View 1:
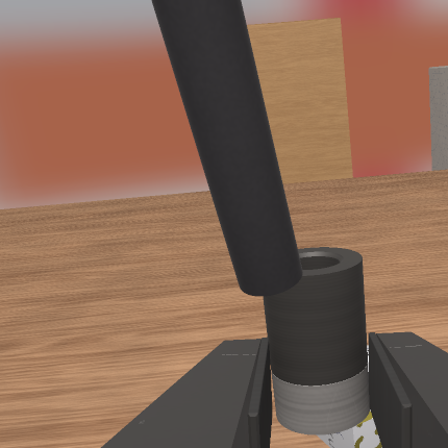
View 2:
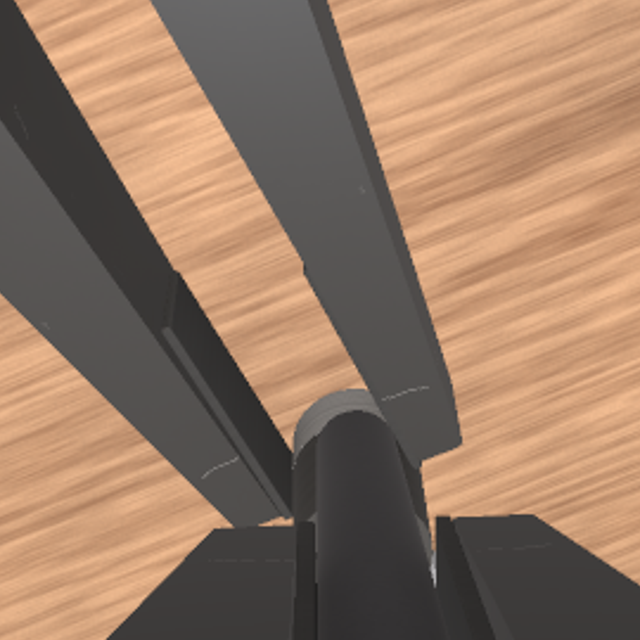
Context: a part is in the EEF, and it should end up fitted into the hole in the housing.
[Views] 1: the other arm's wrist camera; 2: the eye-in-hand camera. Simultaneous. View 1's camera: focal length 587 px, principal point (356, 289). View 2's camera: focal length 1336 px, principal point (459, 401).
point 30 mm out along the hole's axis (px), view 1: (297, 100)
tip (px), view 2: (356, 449)
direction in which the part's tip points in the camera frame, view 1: [0.14, 0.81, 0.56]
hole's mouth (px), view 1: (311, 260)
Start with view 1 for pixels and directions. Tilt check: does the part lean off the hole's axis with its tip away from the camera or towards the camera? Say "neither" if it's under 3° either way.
away
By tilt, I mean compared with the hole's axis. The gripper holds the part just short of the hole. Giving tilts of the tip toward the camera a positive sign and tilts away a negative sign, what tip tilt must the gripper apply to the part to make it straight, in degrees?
+15.1°
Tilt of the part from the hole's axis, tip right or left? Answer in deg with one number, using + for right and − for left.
6.9
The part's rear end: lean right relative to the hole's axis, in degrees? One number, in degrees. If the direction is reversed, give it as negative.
-6.9
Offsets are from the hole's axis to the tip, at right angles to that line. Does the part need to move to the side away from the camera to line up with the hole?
Yes
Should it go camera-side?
No.
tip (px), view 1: (270, 277)
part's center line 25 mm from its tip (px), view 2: (363, 497)
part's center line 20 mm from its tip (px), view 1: (240, 165)
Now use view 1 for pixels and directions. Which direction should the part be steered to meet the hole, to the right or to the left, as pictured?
It should be steered to the right.
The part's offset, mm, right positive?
-7.5 mm
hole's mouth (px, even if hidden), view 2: (363, 556)
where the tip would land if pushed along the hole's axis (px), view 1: (272, 292)
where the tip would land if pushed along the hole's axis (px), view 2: (355, 439)
